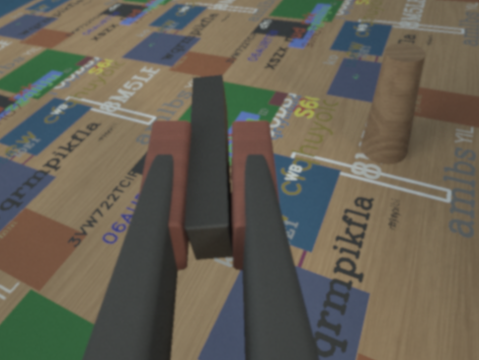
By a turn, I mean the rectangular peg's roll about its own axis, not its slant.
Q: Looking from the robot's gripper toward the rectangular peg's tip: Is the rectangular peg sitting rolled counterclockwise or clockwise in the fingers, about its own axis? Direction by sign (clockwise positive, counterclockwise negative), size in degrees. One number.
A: -6
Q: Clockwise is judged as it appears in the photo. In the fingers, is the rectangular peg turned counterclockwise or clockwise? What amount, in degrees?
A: Counterclockwise, 6°
